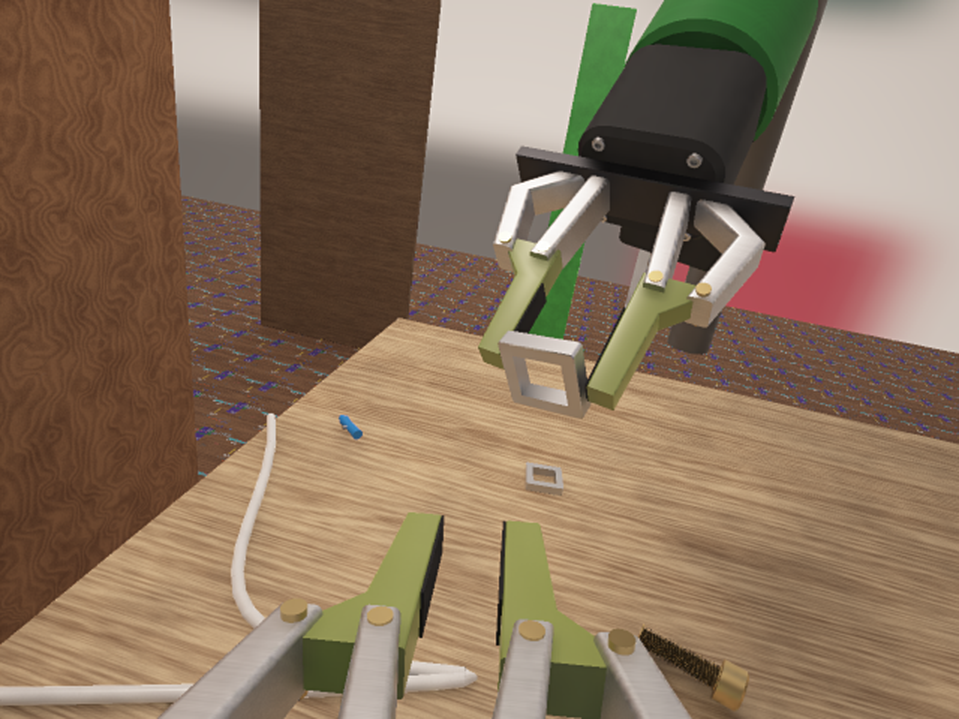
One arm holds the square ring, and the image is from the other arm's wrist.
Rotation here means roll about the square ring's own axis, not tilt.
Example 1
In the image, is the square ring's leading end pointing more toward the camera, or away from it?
Toward
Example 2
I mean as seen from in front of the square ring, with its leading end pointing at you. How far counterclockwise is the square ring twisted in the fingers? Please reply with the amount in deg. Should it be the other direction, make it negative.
+11
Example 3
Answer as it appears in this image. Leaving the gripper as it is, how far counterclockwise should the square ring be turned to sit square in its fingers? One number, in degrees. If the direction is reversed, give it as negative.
-11
